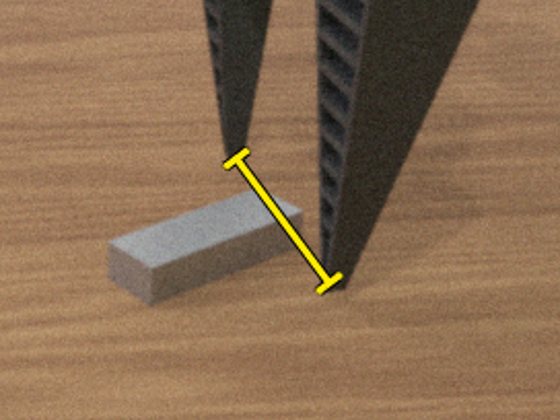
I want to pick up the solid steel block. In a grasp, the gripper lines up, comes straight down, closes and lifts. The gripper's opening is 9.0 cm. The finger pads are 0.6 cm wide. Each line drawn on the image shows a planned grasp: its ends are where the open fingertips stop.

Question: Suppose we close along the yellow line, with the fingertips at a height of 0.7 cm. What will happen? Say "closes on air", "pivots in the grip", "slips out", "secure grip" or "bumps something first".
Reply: slips out
